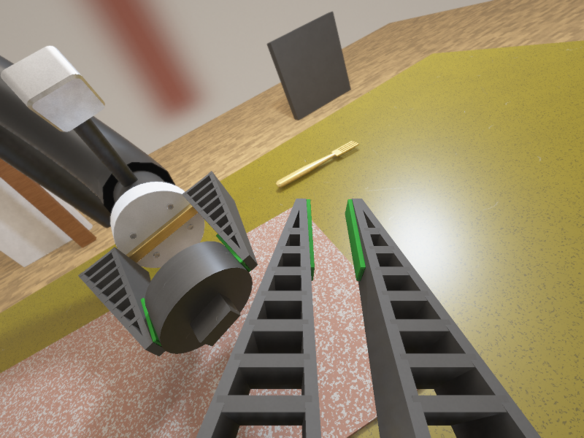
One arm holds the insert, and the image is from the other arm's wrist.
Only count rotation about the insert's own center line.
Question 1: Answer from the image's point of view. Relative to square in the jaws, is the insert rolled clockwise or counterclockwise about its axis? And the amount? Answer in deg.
counterclockwise, 7°
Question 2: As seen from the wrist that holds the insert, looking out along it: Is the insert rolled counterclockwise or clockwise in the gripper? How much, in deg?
clockwise, 7°
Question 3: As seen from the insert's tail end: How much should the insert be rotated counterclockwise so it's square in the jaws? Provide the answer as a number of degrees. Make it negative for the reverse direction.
7
